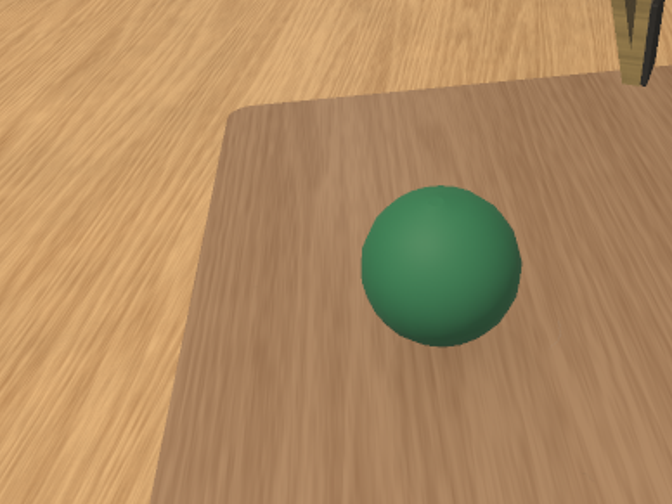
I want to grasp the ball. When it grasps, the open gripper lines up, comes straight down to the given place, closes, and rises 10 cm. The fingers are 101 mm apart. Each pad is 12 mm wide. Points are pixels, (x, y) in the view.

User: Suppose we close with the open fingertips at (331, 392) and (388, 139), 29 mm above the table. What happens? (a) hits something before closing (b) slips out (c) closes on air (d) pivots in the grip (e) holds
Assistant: b
